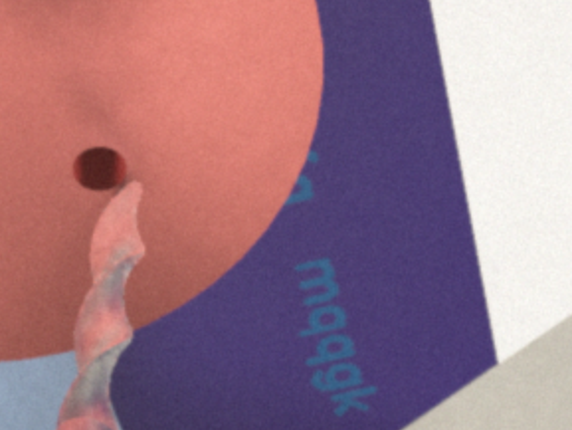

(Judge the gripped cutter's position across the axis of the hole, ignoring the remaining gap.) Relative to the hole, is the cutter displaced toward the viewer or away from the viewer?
Away from the viewer
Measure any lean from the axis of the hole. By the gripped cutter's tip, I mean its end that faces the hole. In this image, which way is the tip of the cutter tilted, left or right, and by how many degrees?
Right, 7 degrees
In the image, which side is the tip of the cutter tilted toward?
Right
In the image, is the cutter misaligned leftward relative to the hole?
No
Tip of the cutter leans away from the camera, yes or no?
Yes
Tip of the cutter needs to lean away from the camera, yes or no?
No
